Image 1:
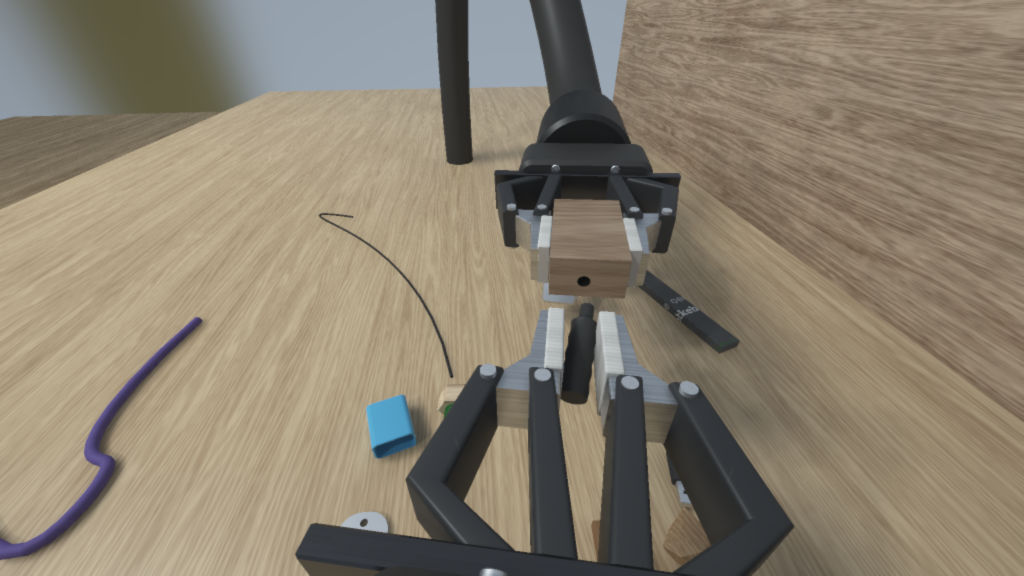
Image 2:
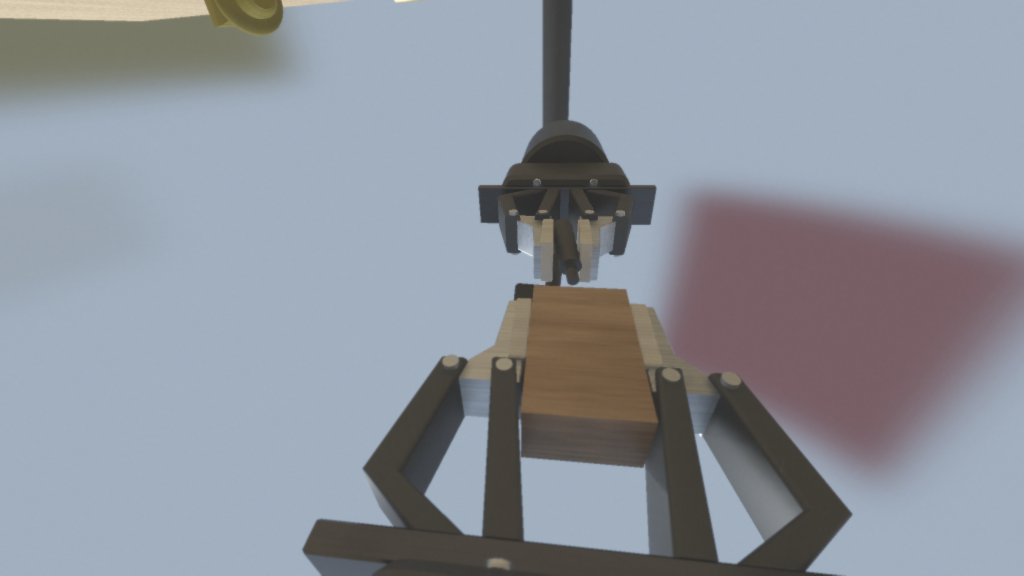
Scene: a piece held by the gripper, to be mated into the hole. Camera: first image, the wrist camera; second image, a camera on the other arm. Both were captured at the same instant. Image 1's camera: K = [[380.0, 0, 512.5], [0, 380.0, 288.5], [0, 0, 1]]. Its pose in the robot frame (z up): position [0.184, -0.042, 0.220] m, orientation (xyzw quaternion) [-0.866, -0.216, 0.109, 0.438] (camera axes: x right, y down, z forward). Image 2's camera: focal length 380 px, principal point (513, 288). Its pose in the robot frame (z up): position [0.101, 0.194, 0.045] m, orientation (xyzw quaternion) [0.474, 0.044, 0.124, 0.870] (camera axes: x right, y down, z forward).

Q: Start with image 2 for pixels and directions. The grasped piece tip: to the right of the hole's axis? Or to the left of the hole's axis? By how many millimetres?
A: Right, 0.4 mm

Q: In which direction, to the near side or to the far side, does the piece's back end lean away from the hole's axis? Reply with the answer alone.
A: Near side

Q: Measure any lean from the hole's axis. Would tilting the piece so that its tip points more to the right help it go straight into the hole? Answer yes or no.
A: no

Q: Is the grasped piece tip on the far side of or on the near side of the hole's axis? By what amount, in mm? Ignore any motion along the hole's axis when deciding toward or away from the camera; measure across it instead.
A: Far side, 2.6 mm

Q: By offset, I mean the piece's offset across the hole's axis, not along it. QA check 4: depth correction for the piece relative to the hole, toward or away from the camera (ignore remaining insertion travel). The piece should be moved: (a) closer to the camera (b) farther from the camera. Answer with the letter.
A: a
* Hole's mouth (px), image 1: (583, 281)
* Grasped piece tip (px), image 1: (587, 307)
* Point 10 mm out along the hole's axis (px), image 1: (584, 296)
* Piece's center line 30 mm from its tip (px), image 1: (575, 378)
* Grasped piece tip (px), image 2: (573, 281)
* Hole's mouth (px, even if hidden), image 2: (573, 304)
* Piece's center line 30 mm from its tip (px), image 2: (564, 235)
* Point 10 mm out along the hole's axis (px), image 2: (572, 289)
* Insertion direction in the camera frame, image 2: [-0.11, 0.57, -0.81]
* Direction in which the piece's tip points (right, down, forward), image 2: [0.04, 0.73, -0.68]
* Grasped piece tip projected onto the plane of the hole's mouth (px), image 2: (574, 309)
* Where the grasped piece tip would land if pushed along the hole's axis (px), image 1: (585, 276)

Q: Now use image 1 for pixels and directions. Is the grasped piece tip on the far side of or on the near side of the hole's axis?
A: Near side

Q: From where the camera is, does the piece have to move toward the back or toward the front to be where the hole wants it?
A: back
